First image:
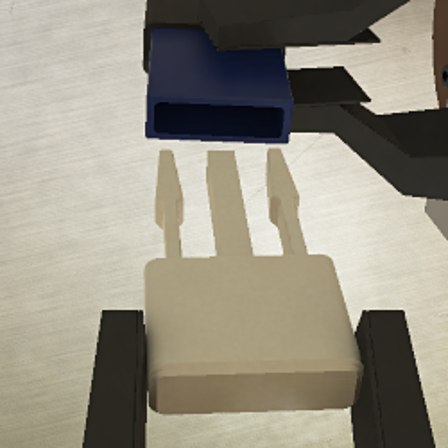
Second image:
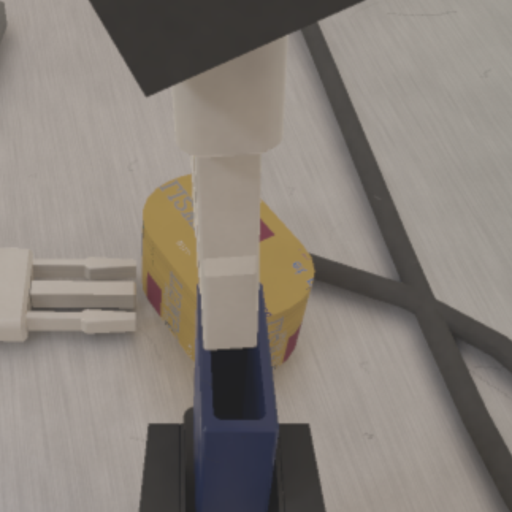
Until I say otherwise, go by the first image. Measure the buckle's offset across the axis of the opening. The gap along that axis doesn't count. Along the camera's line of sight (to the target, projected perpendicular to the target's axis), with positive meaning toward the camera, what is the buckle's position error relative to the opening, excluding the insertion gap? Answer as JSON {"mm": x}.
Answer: {"mm": -2}

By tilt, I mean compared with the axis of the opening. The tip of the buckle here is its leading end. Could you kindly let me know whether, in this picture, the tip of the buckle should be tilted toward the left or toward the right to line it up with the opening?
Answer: The tip should be tilted toward the right.

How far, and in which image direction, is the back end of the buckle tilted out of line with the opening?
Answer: 3° to the right

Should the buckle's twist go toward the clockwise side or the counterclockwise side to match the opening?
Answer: clockwise

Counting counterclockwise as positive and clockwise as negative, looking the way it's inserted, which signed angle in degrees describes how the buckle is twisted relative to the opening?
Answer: 2°

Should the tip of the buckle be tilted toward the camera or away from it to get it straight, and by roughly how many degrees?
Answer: Away from the camera, 4°

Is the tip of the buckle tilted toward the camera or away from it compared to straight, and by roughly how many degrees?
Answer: Toward the camera, 4°
